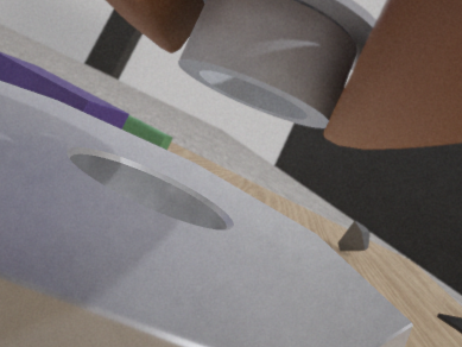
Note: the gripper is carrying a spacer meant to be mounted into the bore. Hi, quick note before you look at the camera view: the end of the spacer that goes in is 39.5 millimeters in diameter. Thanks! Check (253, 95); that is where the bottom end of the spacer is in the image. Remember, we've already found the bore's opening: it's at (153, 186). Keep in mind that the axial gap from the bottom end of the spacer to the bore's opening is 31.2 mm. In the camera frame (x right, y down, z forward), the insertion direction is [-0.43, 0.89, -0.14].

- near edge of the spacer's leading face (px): (264, 83)
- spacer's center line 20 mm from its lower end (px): (283, 23)
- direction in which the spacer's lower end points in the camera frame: [-0.38, 0.90, -0.23]
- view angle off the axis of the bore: 79 degrees
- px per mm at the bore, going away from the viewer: 0.8
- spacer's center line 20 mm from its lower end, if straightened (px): (287, 23)
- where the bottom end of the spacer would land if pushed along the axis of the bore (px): (195, 216)

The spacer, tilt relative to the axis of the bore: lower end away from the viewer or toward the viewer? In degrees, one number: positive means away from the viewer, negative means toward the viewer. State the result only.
-6

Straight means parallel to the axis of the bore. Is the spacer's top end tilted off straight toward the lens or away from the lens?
Away from the lens, 6 degrees.

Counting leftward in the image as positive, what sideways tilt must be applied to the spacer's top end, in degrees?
-3°

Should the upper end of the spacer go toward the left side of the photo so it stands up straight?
No

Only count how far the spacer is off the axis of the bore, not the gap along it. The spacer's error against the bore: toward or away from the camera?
Toward

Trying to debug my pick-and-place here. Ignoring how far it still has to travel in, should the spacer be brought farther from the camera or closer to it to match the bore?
Farther
